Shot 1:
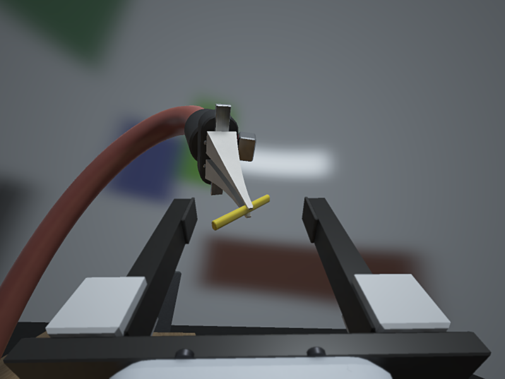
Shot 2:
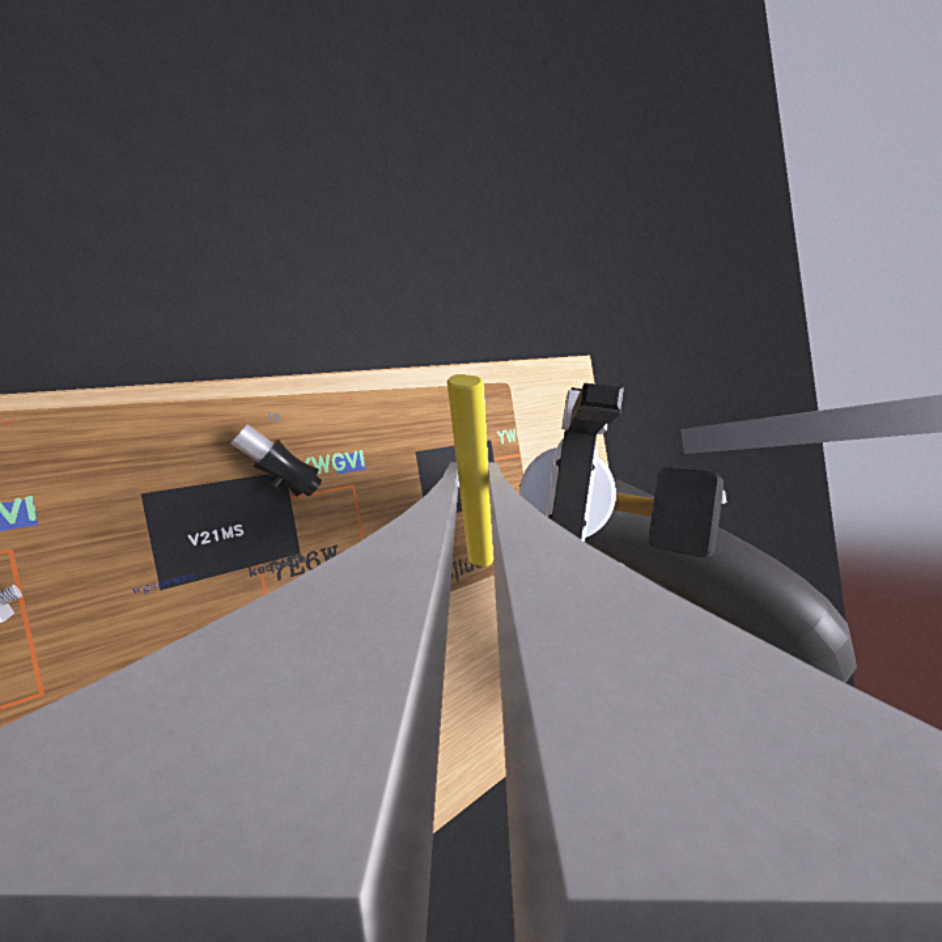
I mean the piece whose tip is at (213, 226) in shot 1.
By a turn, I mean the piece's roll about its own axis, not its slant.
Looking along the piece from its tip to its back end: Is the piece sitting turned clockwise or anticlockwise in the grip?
anticlockwise
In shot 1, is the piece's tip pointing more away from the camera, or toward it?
toward
